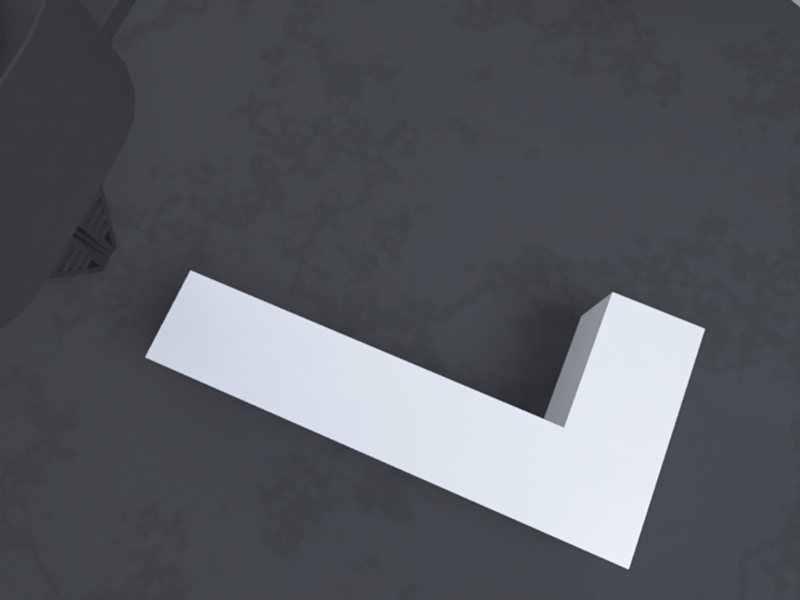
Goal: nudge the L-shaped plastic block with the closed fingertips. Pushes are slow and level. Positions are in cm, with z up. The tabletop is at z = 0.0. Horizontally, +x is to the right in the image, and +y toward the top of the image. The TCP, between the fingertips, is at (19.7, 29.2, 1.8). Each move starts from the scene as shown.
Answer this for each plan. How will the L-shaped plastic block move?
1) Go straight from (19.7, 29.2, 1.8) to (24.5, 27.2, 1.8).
It slides along with almost no turn.
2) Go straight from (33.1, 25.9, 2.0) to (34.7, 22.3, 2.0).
It slides, and turns clockwise by about 15° (seen from above).
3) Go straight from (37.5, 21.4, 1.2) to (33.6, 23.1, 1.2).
It slides along with almost no turn.
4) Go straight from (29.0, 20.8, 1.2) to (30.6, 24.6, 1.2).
It slides along with almost no turn.
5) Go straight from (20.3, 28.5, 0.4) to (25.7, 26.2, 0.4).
It slides along with almost no turn.
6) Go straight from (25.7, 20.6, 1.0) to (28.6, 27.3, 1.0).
It slides, and turns clockwise by about 35° (seen from above).
